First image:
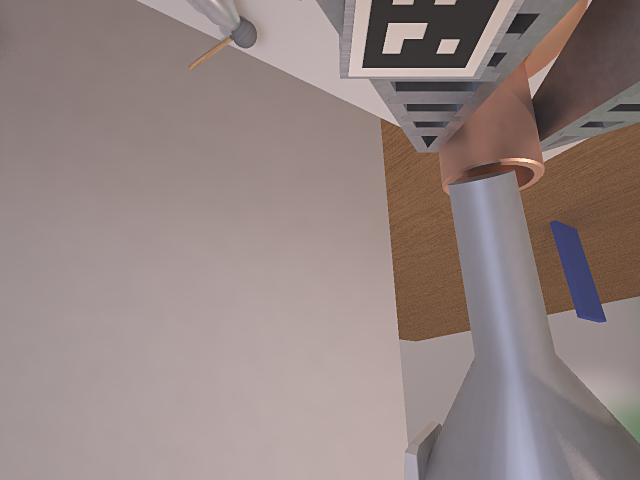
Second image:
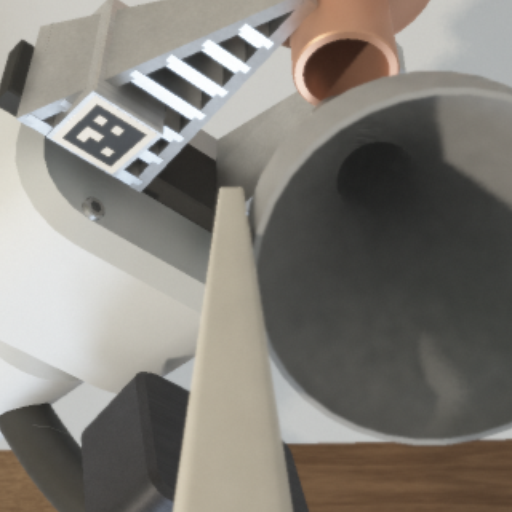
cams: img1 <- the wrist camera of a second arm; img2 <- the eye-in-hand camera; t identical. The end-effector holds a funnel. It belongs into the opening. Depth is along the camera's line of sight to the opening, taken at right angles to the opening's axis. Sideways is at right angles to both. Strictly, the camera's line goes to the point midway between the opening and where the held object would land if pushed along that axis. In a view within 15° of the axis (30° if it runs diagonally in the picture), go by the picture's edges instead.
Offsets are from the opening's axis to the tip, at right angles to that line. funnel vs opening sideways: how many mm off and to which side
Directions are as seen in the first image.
1.8 mm, left
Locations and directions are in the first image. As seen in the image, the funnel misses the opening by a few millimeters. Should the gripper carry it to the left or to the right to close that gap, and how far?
To the right, 1.8 mm
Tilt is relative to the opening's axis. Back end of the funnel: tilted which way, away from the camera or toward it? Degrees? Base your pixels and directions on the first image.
Away from the camera, 27°
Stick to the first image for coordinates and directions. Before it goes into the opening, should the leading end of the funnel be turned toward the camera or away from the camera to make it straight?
away
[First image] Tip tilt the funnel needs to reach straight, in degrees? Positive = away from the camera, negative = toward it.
+27°
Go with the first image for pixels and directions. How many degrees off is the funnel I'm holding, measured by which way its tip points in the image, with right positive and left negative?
-2°
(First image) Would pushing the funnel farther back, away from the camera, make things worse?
No
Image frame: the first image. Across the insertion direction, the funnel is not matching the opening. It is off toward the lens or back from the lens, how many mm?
Toward the lens, 10.1 mm.
